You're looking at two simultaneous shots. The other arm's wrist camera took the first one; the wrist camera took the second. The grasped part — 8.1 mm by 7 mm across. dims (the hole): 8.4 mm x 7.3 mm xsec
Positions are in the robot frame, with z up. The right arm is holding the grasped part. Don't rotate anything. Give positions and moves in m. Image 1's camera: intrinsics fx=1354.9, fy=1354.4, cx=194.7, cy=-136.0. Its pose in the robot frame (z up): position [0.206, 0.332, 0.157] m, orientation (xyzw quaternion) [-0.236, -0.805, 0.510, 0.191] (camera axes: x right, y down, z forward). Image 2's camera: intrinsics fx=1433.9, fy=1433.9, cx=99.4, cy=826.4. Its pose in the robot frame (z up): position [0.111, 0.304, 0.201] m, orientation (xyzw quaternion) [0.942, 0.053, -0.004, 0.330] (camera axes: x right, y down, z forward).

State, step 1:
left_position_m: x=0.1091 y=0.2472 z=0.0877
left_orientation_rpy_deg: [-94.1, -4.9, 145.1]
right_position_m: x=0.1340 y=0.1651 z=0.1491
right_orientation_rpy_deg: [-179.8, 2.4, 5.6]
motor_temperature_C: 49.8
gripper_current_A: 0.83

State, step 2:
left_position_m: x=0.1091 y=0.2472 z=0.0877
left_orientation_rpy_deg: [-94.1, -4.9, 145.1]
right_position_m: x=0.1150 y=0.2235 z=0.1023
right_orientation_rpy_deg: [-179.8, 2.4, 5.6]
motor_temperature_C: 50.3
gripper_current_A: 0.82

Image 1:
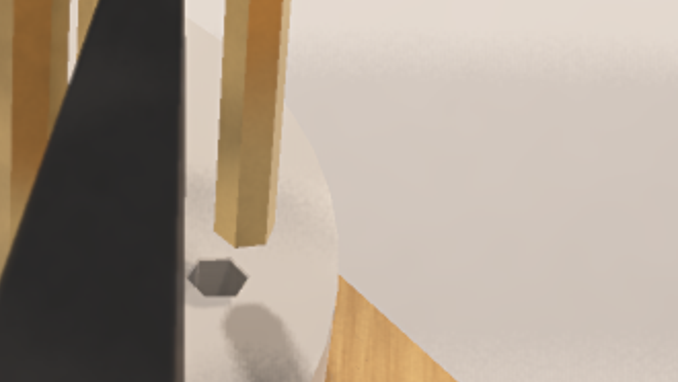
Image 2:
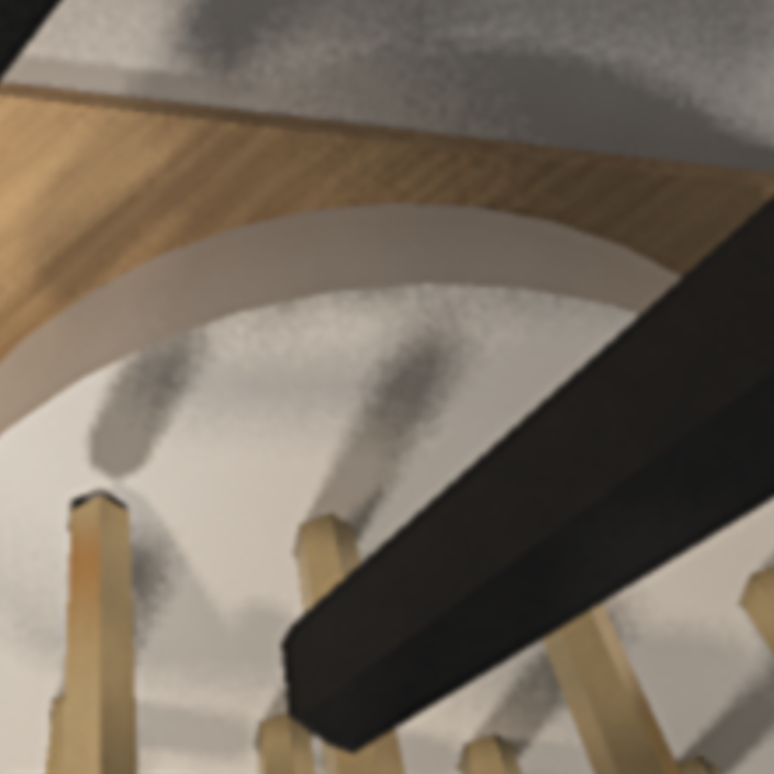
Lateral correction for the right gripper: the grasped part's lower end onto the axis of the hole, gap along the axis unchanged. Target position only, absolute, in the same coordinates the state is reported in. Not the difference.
x=0.1147 y=0.2187 z=0.1023
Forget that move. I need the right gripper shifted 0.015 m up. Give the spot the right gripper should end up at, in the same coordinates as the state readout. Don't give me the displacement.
x=0.1150 y=0.2235 z=0.1173
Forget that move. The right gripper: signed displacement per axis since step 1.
x=-0.0190 y=0.0584 z=-0.0468
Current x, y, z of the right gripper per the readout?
x=0.1150 y=0.2235 z=0.1023
